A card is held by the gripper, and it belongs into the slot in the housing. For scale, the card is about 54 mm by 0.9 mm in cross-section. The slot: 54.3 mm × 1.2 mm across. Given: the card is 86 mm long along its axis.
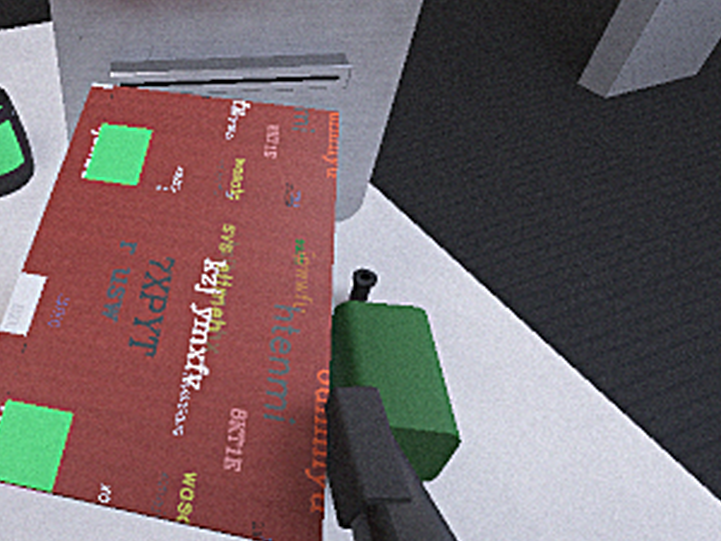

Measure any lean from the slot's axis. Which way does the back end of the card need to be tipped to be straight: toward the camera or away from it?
The back end needs to be tipped toward the camera.

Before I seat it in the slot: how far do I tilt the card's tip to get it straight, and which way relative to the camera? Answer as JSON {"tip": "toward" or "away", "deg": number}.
{"tip": "away", "deg": 9}

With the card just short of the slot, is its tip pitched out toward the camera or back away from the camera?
Out toward the camera

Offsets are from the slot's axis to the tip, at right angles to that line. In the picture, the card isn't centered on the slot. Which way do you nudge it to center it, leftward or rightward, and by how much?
Rightward, 4.7 mm

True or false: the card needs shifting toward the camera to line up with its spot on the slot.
False

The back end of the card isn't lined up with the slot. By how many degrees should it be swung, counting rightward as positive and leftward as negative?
+16°

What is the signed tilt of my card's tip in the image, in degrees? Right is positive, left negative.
16°
